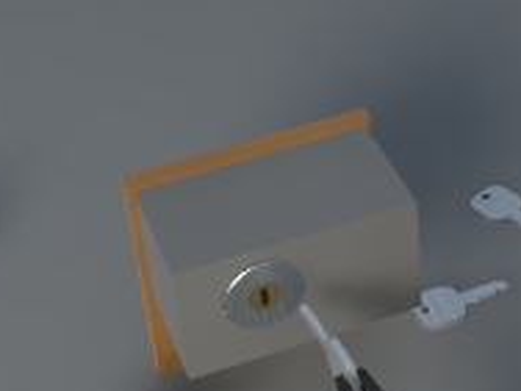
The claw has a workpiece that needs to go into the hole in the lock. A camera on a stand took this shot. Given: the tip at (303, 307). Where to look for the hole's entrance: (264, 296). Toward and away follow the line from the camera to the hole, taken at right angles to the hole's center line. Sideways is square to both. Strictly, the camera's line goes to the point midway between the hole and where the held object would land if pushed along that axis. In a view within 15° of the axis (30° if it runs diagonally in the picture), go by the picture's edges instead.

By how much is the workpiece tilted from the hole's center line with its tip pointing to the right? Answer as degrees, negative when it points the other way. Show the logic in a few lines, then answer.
Tip at (303, 307)
30 mm back along its center line: (341, 366)
If it were straight, that would be at (334, 365)
The difference has a component of 6.0 px to the right
At about 3.0 px/mm, that's 6.0 / 3.0 = 2.0 mm
Its tail end leans asin(2.0 / 30) = 4° that way, so its tip points to the left
Answer: -4
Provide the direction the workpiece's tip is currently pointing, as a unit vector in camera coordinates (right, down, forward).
[-0.40, -0.53, 0.75]
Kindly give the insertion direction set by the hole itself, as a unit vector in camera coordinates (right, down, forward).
[-0.32, -0.50, 0.81]
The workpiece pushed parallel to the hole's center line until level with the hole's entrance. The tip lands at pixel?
(292, 288)
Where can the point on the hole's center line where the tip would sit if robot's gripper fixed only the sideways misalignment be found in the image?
(274, 316)
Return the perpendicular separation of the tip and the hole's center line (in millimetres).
10.4
